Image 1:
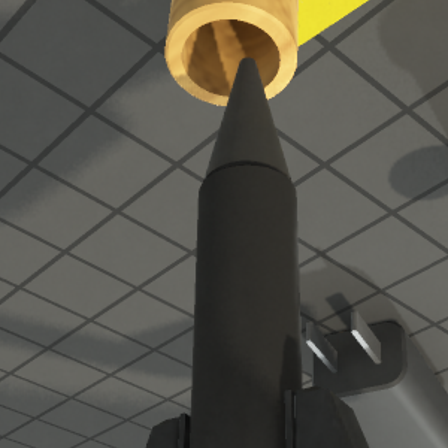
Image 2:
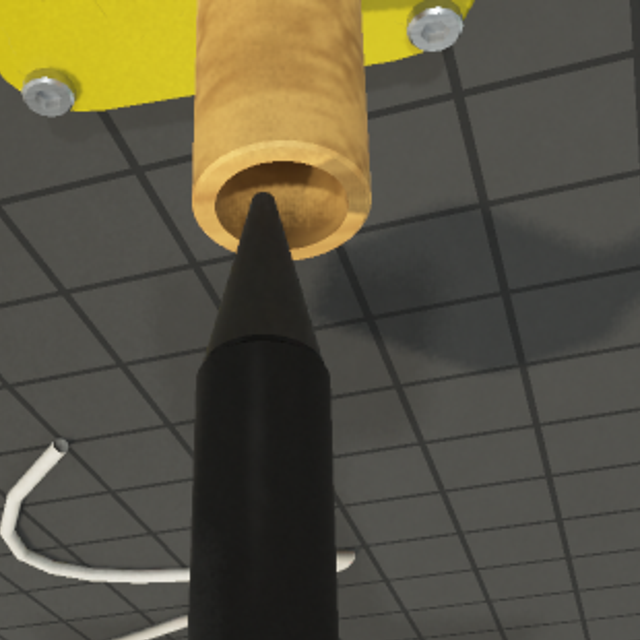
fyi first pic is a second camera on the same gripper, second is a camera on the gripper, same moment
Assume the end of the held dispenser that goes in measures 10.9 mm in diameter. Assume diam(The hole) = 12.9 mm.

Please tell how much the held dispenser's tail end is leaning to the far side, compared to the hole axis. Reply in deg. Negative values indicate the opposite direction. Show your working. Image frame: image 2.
If it were straight, the held dispenser would be seen about 50° from end-on
It's seen about 45° from end-on
Its tail end leans 50 - 45 = 5° to the near side, so its tip points to the far side
Answer: -5
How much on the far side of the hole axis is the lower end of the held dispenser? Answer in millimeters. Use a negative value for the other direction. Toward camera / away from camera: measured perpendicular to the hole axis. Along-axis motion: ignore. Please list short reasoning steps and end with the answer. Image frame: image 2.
Image 2: tip at [263, 200], hole at [281, 207]
Image 1: tip at [247, 63], hole at [230, 59]
Let g be the gap along the axis, d the offset away from image 2's camera, and s the offset to the right in image 2
s ≈ -1.8 mm
In image 2 it looks -0.7 mm out along the axis: 0.77 g + 0.64 d + 0.01 s = -0.7
In image 1 it looks 0.3 mm out along the axis: 0.66 g - 0.62 d + 0.43 s = 0.3
Solving: g = 0.3 mm, d = -1.4 mm
Answer: -1.4
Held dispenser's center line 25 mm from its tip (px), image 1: [247, 221]
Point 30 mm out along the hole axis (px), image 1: [216, 243]
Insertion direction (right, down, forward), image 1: [0.04, -0.84, 0.53]
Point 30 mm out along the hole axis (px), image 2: [285, 485]
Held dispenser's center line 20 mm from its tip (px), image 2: [263, 370]
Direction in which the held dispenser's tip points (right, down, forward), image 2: [0.00, -0.88, 0.48]
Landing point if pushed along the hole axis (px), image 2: [263, 198]
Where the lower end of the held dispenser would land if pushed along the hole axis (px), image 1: [247, 62]
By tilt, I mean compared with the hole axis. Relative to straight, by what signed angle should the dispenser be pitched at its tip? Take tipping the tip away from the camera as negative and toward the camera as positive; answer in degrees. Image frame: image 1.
-4°
